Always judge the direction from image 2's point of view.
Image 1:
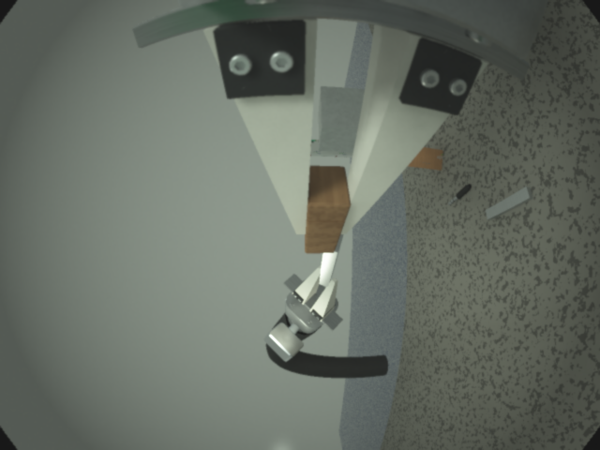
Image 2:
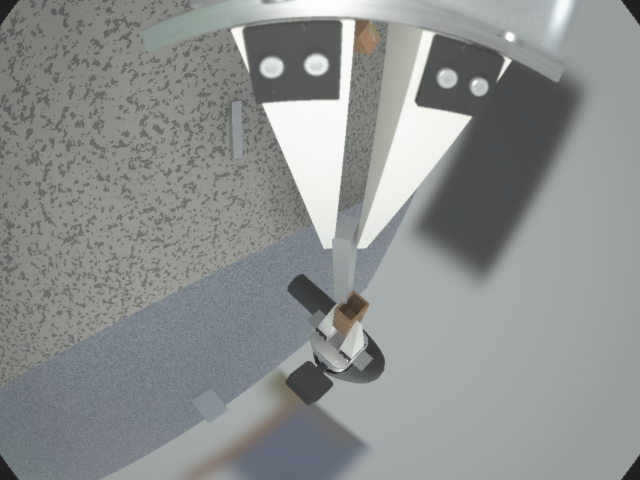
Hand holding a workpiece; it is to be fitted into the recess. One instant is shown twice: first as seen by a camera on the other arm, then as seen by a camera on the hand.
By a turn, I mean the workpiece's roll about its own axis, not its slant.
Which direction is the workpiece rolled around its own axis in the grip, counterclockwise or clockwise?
clockwise
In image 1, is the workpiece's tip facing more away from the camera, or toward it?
toward
